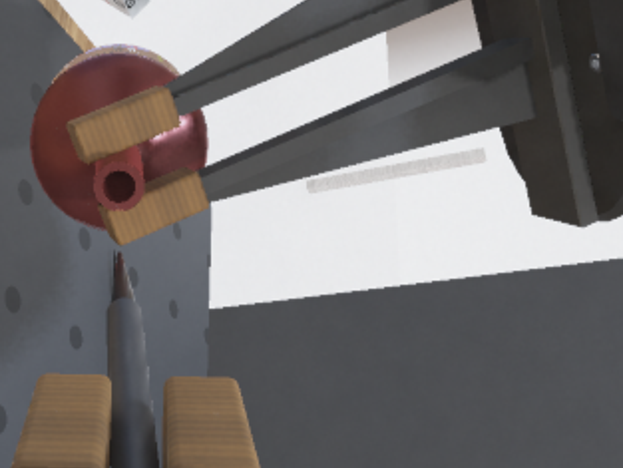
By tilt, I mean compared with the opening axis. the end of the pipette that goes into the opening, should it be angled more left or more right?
right
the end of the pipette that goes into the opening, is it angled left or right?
left
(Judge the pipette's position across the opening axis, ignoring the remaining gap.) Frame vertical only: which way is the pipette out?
Toward the bottom
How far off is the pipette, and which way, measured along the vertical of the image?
9 mm toward the bottom
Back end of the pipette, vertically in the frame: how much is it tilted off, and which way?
3°, down
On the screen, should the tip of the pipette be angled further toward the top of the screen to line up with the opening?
No
